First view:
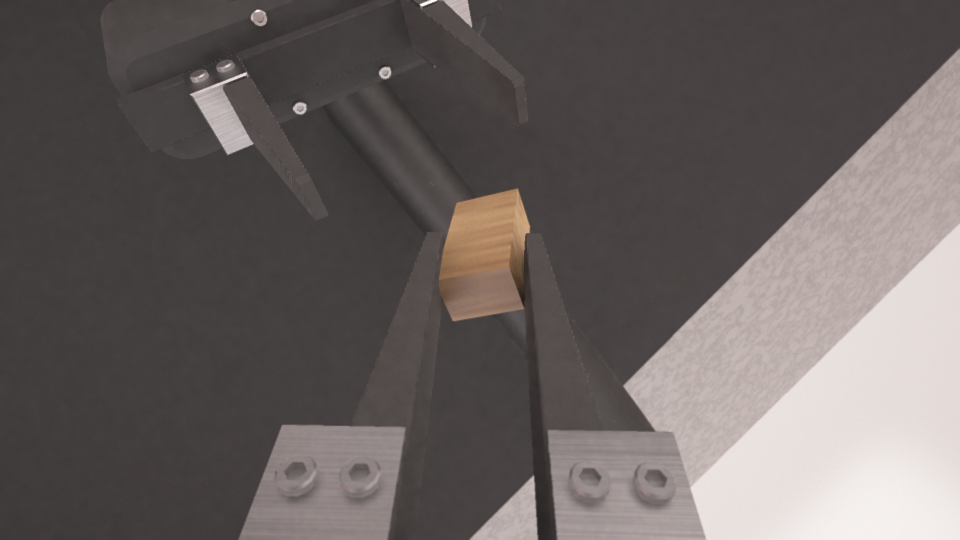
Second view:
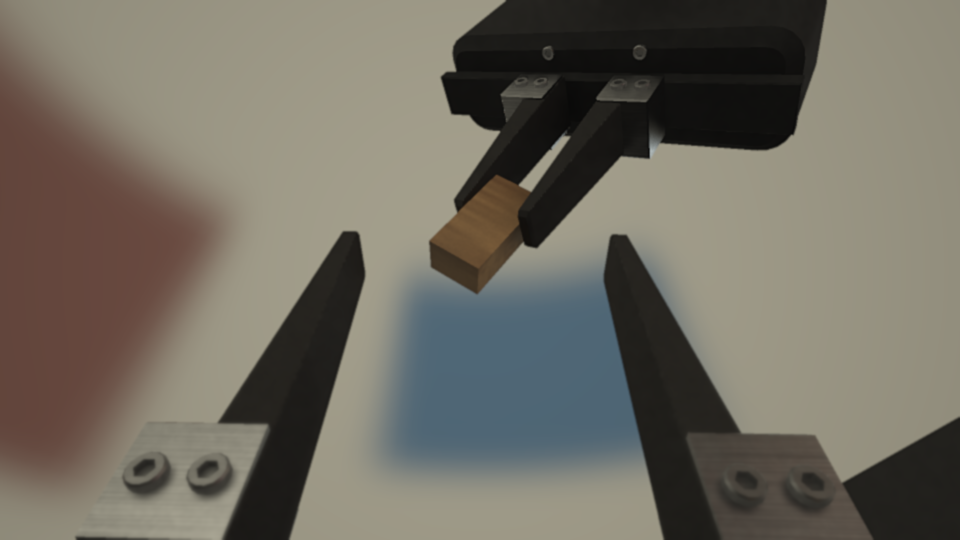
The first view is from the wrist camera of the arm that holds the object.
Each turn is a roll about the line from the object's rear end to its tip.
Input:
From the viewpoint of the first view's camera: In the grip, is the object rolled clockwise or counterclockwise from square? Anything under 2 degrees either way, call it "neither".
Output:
counterclockwise

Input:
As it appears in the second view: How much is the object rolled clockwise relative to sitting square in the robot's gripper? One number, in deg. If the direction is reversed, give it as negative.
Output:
18
